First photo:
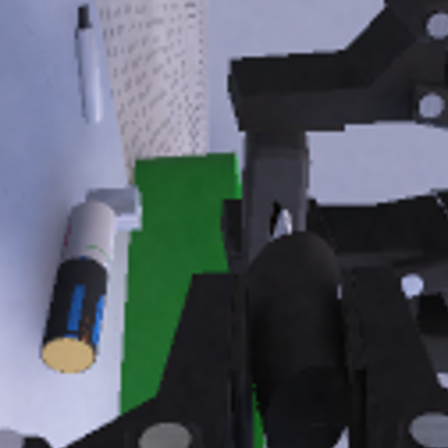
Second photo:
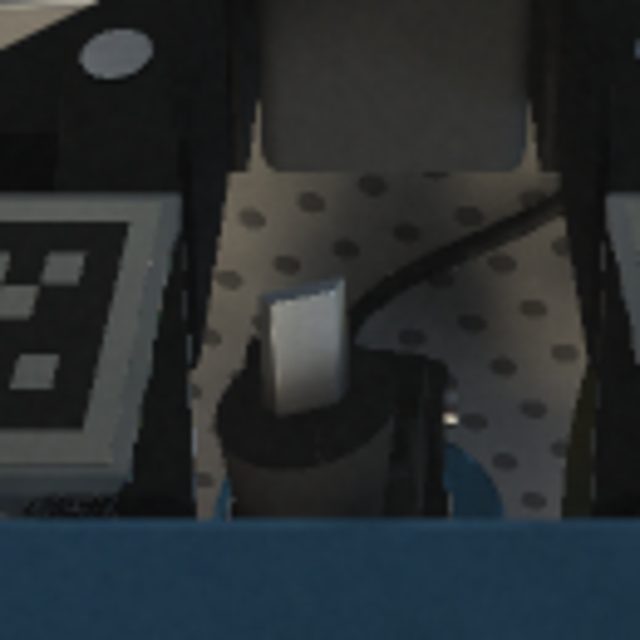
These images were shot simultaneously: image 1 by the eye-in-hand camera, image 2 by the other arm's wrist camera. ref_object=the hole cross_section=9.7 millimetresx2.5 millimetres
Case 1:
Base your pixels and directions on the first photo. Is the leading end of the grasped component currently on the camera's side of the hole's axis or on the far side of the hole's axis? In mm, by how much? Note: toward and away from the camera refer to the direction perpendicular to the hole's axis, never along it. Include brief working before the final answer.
The first photo: tip at (279, 231), hole at (277, 227)
The second photo: tip at (302, 291), hole at (424, 135)
Let g be the gap along the axis, d the offset away from the first photo's camera, and s the offset to the right in the first photo
s ≈ 0.2 mm
In the first photo it looks 0.7 mm out along the axis: 0.49 g + 0.87 d = 0.7
In the second photo it looks 13.9 mm out along the axis: 0.65 g + 0.07 d + 0.75 s = 13.9
Solving: g = 22.4 mm, d = -11.8 mm
Answer: camera's side, 11.8 mm
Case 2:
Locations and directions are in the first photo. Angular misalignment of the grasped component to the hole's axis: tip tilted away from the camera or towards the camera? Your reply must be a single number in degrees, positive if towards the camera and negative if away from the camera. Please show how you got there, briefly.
If it were straight, the grasped component would be seen about 30° from end-on
It's seen about 30° from end-on
Its back end leans 30 - 30 = 0°
Answer: 0
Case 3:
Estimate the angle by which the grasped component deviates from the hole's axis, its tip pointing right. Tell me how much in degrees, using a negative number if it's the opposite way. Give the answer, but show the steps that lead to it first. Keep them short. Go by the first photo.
Tip at (279, 231)
30 mm back along its center line: (298, 361)
If it were straight, that would be at (287, 358)
The difference has a component of 10.8 px right
At about 8.35 px/mm, that's 10.8 / 8.35 = 1.3 mm
Its back end leans asin(1.3 / 30) = 2° that way, so its tip points left
Answer: -2
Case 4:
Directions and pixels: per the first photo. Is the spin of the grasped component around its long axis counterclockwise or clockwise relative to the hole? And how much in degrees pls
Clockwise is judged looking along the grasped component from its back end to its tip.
clockwise, 13 degrees
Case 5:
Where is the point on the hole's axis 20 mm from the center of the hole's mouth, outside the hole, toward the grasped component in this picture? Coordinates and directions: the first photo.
(281, 292)
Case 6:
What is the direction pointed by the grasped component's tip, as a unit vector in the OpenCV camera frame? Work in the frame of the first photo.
[-0.07, -0.28, 0.96]
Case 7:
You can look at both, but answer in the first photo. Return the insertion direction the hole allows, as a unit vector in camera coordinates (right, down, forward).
[-0.03, -0.27, 0.96]
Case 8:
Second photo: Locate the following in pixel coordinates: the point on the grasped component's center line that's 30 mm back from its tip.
(311, 498)
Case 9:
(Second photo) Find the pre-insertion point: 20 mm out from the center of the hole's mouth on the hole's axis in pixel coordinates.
(422, 287)
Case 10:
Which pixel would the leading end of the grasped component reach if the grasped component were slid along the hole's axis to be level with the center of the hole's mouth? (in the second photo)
(295, 124)
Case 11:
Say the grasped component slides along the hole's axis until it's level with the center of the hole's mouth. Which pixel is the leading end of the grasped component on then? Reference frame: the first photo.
(274, 165)
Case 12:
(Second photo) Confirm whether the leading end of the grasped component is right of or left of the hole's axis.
left
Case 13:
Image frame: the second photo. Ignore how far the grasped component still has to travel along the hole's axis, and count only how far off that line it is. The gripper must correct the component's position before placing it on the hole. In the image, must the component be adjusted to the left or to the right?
To the right
